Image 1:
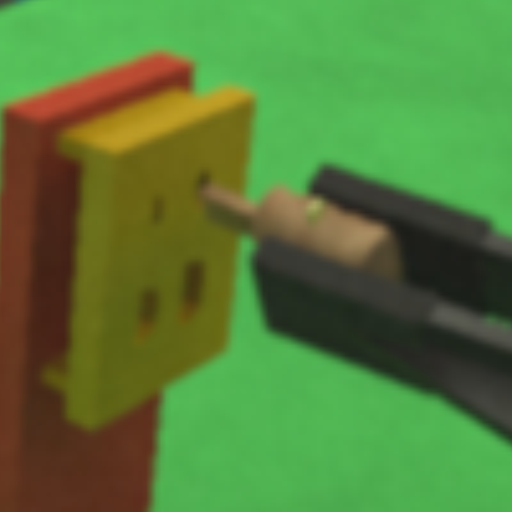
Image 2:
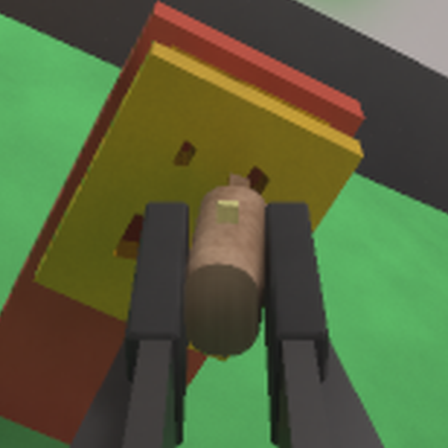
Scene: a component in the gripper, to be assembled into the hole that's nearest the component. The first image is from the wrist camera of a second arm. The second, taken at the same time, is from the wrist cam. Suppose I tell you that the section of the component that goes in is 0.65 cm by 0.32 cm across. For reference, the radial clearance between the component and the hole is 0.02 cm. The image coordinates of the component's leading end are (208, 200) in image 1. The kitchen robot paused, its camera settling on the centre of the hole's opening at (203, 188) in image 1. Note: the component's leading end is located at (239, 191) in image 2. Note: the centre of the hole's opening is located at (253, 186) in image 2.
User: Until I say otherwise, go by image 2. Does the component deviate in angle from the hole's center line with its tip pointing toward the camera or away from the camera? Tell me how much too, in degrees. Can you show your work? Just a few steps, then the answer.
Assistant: If it were straight, the component would be seen about 29° from end-on
It's seen about 27° from end-on
Its tail end leans 29 - 27 = 2° toward the camera, so its tip points away from the camera
Answer: away, 2 deg
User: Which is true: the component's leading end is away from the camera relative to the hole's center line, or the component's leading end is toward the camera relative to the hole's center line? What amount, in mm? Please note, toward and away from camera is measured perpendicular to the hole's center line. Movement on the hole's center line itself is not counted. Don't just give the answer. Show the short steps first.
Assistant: Image 2: tip at (239, 191), hole at (253, 186)
Image 1: tip at (208, 200), hole at (203, 188)
Let g be the gap along the axis, d the offset away from image 2's camera, and s the offset to the right in image 2
s ≈ -2.2 mm
In image 2 it looks 0.6 mm out along the axis: 0.48 g + 0.88 d + 0.01 s = 0.6
In image 1 it looks 1.4 mm out along the axis: 0.86 g + 0.42 d + 0.27 s = 1.4
Solving: g = 2.7 mm, d = -0.8 mm
Answer: toward, 0.8 mm
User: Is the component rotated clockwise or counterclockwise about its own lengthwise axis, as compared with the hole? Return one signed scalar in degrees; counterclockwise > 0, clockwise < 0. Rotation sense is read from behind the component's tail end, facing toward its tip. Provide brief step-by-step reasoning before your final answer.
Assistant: Across its tip, its midline runs from (229, 191) to (249, 192)
Matched to the hole, that would run from (230, 187) to (248, 196)
So it's rolled about 28° counterclockwise
Answer: 28
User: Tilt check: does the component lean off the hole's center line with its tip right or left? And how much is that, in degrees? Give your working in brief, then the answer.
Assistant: Tip at (239, 191)
30 mm back along its center line: (223, 295)
If it were straight, that would be at (242, 303)
The difference has a component of 18.6 px left
At about 7.85 px/mm, that's 18.6 / 7.85 = 2.4 mm
Its tail end leans asin(2.4 / 30) = 5° that way, so its tip points right
Answer: right, 5 deg
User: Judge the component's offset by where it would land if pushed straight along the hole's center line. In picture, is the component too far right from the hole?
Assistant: No
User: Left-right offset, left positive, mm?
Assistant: 2.2 mm
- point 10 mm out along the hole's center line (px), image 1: (255, 207)
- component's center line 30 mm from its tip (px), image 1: (361, 266)
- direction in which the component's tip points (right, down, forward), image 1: [-0.74, -0.31, 0.60]
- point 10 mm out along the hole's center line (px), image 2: (255, 218)
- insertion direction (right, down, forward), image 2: [0.00, -0.35, 0.94]
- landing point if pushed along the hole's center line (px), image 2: (239, 183)
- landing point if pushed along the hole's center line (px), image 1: (195, 195)
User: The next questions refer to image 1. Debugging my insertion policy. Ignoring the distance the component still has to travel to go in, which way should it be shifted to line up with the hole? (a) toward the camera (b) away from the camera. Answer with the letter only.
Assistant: b
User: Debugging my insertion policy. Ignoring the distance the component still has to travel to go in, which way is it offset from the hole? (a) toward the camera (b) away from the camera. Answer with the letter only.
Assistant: a
